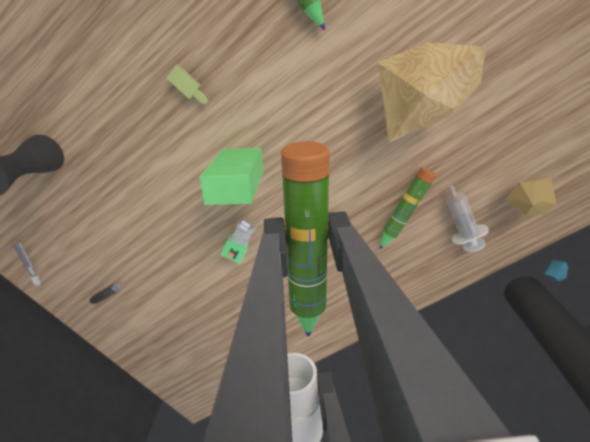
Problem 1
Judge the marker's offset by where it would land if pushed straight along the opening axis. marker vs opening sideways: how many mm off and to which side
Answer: 10 mm, right
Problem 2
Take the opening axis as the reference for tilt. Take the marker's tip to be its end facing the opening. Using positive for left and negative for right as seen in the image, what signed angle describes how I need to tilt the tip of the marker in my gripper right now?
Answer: -2°
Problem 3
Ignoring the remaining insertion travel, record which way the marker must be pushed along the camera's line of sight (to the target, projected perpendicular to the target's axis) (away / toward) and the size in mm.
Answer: Toward, 2 mm
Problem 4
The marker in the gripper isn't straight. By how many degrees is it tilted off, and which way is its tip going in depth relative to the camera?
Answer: 2°, tip away from the camera
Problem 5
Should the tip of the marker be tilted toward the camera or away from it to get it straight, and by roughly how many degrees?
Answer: Toward the camera, 2°
